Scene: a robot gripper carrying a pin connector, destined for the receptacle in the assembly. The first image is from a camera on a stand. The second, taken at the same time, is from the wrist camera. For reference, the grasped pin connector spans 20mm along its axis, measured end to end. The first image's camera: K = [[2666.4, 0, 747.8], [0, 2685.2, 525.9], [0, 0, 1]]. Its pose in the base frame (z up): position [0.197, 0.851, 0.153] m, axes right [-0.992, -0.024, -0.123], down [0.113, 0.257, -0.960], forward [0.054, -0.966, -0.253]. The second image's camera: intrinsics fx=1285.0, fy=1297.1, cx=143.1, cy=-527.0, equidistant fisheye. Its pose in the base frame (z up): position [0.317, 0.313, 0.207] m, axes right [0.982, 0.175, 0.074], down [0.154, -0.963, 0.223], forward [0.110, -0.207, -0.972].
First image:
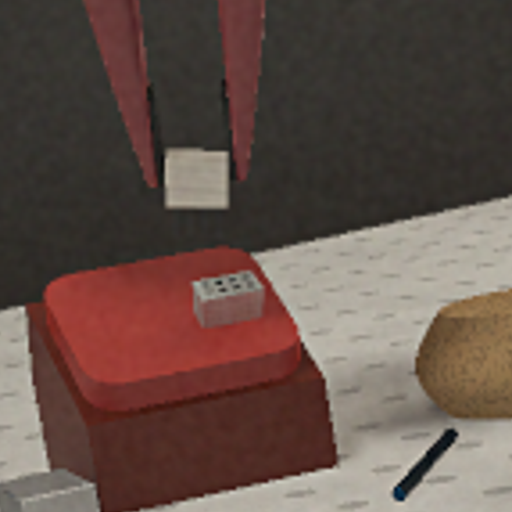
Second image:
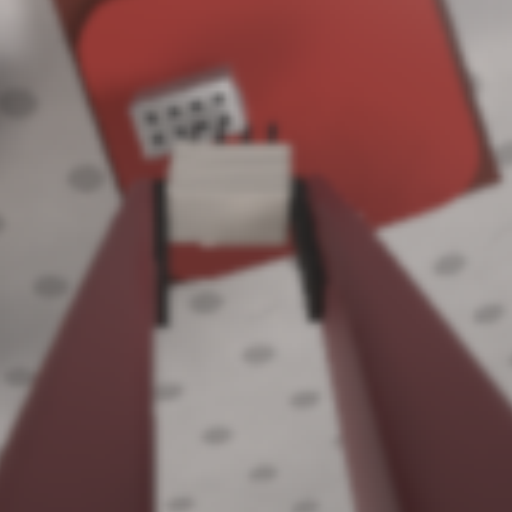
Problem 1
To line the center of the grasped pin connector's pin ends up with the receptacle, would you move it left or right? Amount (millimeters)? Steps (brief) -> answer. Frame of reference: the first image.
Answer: Leading end at [197, 233], receptacle at [227, 284]
Gap along the axis ≈ 16.7 mm
Pushed straight in, it lands at [199, 290]
Its miss has a component of 27.8 px left
Scale that way ≈ 4.03 px/mm
Offset = 27.8 / 4.03 = 6.9 mm
Final answer: right, 6.9 mm
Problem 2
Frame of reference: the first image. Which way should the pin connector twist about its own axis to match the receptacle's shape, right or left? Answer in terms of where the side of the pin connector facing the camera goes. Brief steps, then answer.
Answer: Across its leading end, its midline runs from [173, 233] to [220, 234]
Matched to the receptacle, that would run from [174, 235] to [219, 232]
So it's rolled about 18° left
Final answer: right
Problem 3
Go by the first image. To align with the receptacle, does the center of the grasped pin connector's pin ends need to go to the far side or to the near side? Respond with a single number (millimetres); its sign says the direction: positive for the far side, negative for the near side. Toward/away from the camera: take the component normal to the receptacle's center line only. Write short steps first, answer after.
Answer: The first image: leading end at [197, 233], receptacle at [227, 284]
The second image: leading end at [234, 136], receptacle at [188, 119]
Let g be the gap along the axis, d the offset away from the first image's camera, and s the offset to the right in the first image
s ≈ -6.9 mm
In the first image it looks 12.7 mm out along the axis: 0.83 g + 0.55 d = 12.7
In the second image it looks 1.7 mm out along the axis: 0.28 g + 0.95 d + 0.13 s = 1.7
Solving: g = 16.8 mm, d = -2.2 mm
Final answer: +2.2
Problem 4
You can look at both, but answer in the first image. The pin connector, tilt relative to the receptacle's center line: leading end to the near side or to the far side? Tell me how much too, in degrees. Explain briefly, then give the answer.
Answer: If it were straight, the pin connector would be seen about 58° from end-on
It's seen about 73° from end-on
Its tail end leans 73 - 58 = 15° to the far side, so its leading end points to the near side
Final answer: near side, 15°
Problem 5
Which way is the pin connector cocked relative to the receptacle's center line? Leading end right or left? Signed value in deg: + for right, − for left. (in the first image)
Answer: -2
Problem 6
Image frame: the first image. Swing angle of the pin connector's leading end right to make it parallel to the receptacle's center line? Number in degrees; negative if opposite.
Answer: +2
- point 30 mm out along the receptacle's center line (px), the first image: [223, 182]
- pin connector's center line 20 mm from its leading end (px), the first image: [197, 154]
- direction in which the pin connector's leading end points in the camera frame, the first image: [-0.08, 0.92, 0.39]
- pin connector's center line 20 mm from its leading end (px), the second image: [227, 219]
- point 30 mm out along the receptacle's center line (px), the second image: [180, 182]
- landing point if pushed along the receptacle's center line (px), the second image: [234, 105]
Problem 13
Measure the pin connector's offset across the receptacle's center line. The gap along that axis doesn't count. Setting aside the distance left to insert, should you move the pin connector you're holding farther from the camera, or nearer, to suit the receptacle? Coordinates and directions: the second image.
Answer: Farther
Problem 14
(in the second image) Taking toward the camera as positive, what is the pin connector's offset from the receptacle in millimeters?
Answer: 2.7 mm
